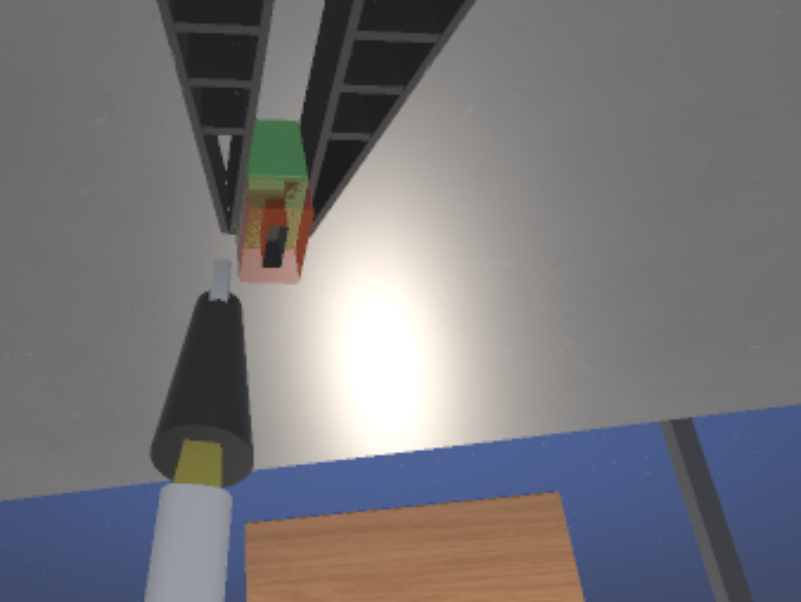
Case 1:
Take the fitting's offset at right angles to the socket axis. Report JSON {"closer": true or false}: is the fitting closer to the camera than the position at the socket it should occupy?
{"closer": false}

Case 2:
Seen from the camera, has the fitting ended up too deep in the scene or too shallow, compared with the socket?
Too deep

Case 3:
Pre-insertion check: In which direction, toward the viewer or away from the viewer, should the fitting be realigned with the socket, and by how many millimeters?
Toward the viewer, 6.0 mm

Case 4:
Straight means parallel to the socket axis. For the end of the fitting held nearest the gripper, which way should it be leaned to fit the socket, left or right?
right

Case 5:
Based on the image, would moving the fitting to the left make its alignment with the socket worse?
Yes
